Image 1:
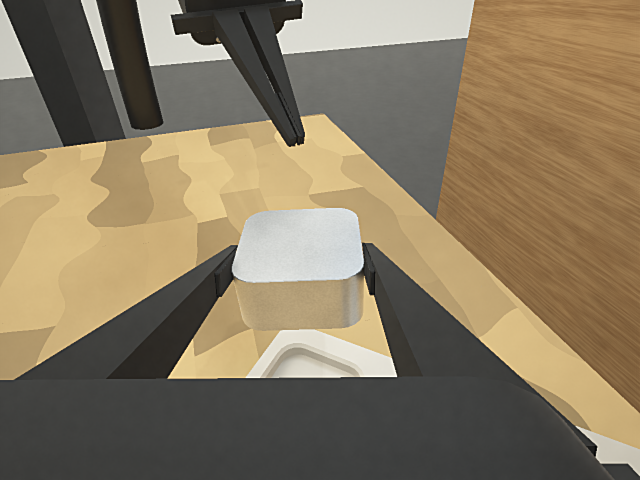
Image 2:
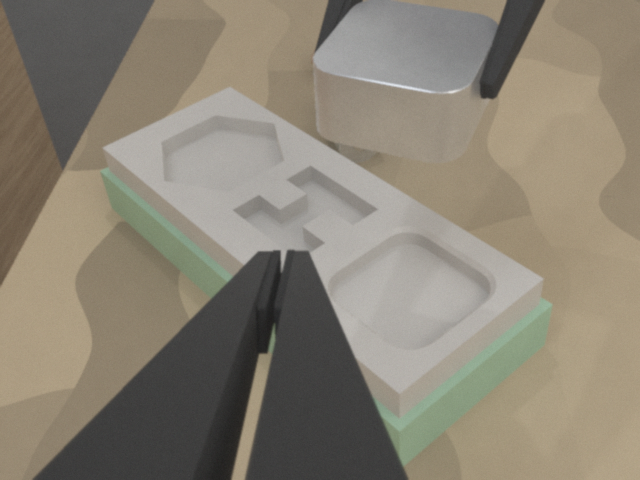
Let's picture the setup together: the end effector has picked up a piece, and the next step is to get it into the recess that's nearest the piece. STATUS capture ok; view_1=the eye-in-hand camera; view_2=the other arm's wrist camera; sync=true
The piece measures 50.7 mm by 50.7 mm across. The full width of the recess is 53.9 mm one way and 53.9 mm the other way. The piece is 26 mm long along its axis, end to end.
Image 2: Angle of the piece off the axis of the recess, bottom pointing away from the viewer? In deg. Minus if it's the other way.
1
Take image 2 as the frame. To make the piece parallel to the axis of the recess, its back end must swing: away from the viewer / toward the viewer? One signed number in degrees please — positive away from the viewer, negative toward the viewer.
1
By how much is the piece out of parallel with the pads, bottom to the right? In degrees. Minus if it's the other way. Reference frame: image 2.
-2
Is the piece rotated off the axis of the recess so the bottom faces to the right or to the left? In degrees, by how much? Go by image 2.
left, 1°
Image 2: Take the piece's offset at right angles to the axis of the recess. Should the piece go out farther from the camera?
No
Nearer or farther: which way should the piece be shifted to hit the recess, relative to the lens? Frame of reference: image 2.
Nearer
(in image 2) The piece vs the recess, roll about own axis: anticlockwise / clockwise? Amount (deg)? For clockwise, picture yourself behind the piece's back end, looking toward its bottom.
anticlockwise, 26°
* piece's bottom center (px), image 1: x=304, y=287
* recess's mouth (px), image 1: x=306, y=390
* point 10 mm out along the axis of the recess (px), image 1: x=305, y=379
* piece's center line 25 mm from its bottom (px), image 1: x=299, y=242
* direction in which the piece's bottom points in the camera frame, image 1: [0.05, 0.82, 0.57]
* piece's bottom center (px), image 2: x=405, y=110
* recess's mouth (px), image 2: x=408, y=282
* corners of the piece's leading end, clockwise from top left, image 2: x=361, y=61, x=496, y=85, x=457, y=169, x=307, y=136
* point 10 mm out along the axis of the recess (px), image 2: x=408, y=265
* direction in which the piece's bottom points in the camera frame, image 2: [0.05, 0.72, 0.69]
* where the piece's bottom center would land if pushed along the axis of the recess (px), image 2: x=403, y=278
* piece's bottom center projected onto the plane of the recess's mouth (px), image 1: x=311, y=392
